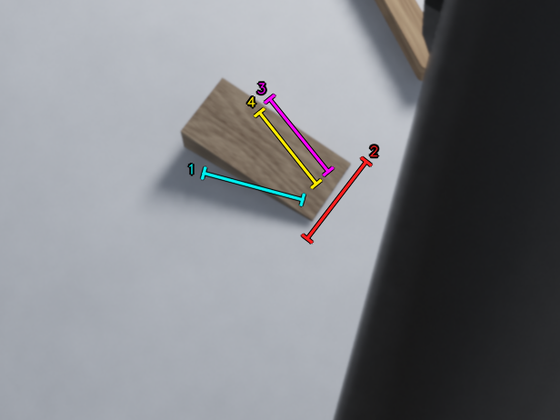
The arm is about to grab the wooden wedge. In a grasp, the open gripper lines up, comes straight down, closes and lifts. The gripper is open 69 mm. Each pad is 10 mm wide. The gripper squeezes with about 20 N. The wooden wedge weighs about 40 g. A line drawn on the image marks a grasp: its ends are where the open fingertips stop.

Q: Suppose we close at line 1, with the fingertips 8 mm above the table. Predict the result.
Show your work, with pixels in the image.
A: Open fingertips: [203, 173] and [302, 199]
Way in: clear.
The fingers overlap it by 5 mm from their tips.
They meet a corner or a slope.
That's too steep for friction to hold.
Answer: It slips out as the fingers close.
